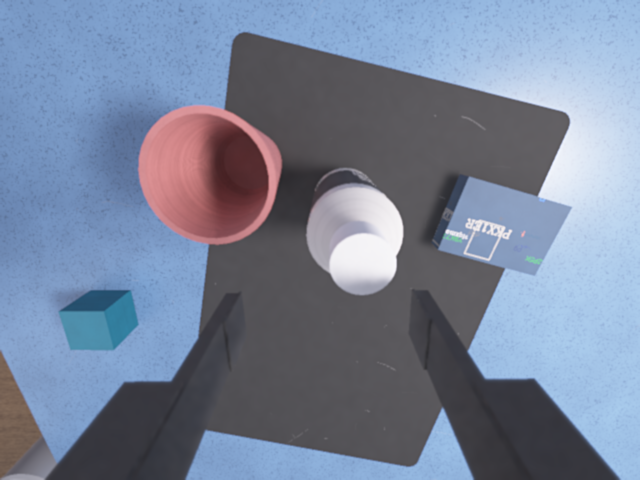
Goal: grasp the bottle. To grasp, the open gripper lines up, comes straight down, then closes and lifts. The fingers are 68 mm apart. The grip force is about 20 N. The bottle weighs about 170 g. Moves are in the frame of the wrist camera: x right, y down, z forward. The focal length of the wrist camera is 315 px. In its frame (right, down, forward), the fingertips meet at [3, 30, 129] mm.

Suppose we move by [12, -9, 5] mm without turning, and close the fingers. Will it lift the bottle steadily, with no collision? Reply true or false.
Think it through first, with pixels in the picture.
Open fingertips: [275, 291] and [434, 288]
Their height above the table: 141 mm
Way in: clear.
Between the pads: nothing. They close 2 mm short of it.
Answer: false

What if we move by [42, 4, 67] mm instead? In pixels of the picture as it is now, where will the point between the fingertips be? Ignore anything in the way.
[391, 294]

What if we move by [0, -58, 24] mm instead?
[325, 181]

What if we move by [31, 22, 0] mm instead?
[403, 365]

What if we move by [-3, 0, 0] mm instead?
[319, 312]
